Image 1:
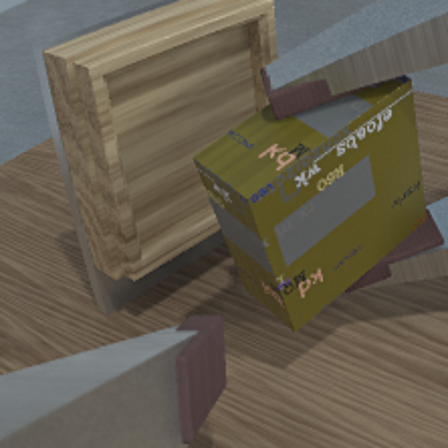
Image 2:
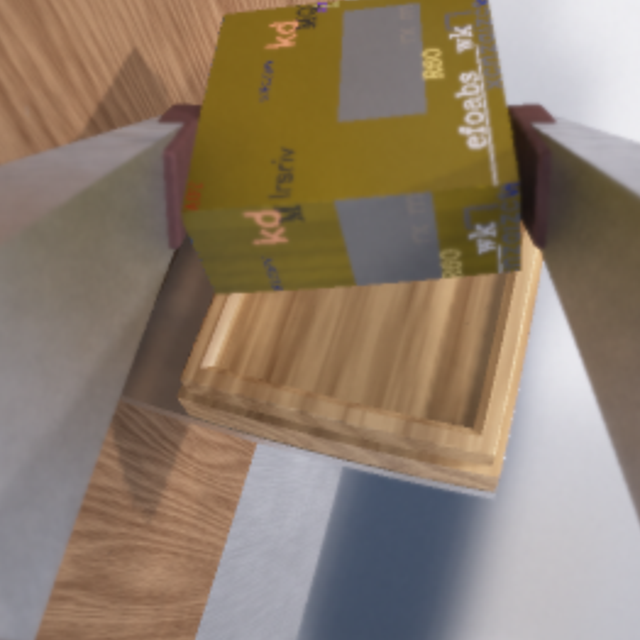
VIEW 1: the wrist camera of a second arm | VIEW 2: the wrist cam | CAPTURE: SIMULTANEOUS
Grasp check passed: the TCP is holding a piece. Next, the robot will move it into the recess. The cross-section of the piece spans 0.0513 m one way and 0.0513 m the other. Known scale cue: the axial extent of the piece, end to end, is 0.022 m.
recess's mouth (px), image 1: (203, 136)
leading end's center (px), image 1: (295, 173)
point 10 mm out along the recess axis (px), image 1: (225, 144)
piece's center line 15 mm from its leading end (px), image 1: (332, 199)
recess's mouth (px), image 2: (374, 280)
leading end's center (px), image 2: (367, 173)
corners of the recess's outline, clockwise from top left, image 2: (292, 156), (522, 199), (474, 425), (211, 362)
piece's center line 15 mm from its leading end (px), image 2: (354, 114)
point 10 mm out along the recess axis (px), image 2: (372, 258)
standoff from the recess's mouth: 40.0 mm
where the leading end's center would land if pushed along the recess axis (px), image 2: (376, 275)
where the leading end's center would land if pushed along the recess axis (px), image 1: (200, 137)

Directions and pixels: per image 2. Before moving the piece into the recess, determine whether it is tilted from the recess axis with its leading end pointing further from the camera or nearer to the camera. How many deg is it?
9.1° nearer

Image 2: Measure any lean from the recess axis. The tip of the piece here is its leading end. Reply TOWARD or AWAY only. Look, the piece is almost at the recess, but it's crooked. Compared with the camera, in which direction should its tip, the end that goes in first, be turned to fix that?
AWAY

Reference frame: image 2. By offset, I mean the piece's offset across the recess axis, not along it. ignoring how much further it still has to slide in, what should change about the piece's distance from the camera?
make it closer

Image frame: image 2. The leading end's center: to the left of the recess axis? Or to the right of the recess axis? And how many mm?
0.5 mm right

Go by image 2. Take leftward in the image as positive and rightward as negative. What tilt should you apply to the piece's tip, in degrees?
4.9°

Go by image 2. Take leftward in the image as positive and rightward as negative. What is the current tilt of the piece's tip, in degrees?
-4.9°

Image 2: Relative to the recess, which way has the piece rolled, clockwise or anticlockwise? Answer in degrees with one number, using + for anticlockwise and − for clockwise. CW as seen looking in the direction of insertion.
+15.4

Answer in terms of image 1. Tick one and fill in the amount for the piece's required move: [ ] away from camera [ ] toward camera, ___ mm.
Away from camera, 1.0 mm

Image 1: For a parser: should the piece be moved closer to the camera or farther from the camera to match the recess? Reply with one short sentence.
It should be moved farther from the camera.
